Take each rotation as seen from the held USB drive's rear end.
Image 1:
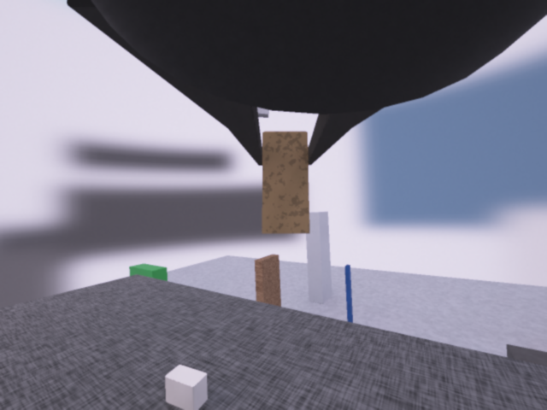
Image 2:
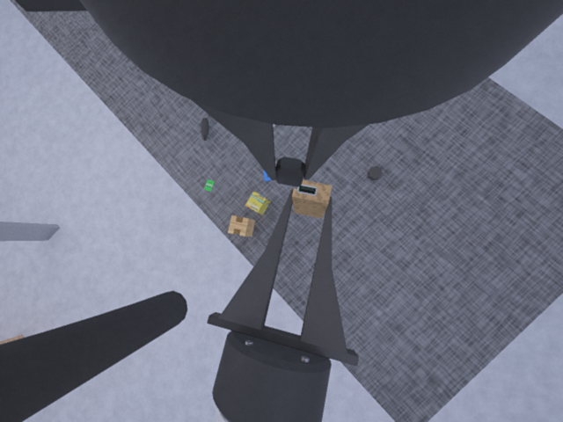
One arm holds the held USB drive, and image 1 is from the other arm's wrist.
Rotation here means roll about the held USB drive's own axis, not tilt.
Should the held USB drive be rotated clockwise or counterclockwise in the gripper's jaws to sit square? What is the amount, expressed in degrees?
counterclockwise, 12.2 deg
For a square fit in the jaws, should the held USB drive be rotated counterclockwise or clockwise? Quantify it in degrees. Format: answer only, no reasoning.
counterclockwise, 12.2 deg
